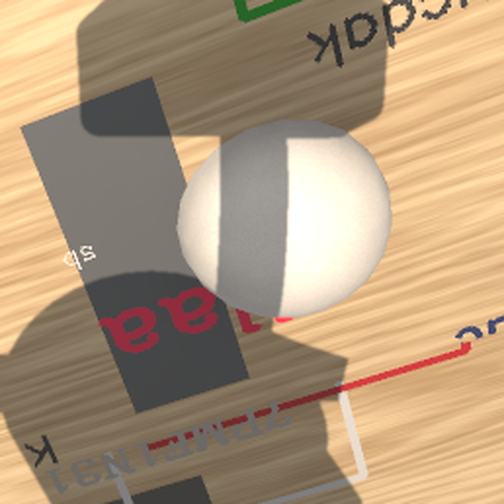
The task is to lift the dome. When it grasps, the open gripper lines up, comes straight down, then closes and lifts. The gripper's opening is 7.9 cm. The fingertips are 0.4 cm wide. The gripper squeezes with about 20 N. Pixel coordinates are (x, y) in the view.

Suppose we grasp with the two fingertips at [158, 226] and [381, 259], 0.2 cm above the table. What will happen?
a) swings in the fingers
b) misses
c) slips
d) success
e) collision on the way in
d
